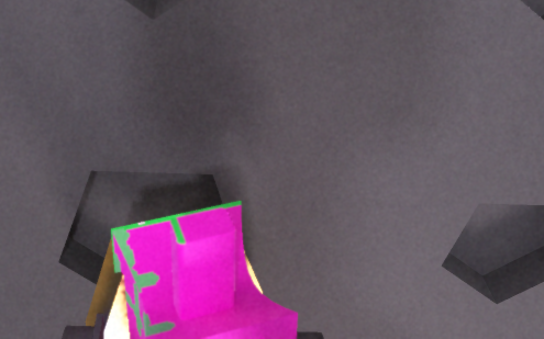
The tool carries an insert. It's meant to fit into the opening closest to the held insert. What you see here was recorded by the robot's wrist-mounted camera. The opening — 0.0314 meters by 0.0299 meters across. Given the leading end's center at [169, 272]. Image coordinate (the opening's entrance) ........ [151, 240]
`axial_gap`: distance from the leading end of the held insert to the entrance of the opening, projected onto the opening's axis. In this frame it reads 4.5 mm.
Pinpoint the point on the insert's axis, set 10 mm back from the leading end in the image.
[186, 321]
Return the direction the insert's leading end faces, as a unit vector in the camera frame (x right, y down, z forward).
[-0.30, -0.41, 0.86]
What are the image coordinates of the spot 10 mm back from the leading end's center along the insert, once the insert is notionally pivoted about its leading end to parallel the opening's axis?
[165, 320]
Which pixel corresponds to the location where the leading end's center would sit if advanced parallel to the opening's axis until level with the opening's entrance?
[171, 253]
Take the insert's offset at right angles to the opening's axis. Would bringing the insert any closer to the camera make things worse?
No
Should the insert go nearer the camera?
Yes
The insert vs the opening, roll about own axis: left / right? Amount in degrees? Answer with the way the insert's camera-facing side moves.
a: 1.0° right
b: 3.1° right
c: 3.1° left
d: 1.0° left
c
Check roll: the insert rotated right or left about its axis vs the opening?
Left
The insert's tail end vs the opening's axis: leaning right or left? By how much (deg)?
Right, 17.7°
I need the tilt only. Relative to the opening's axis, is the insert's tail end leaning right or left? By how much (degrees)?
Right, 17.7°
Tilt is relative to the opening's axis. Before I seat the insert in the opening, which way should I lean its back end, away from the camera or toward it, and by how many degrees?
Toward the camera, by 2.5 degrees.
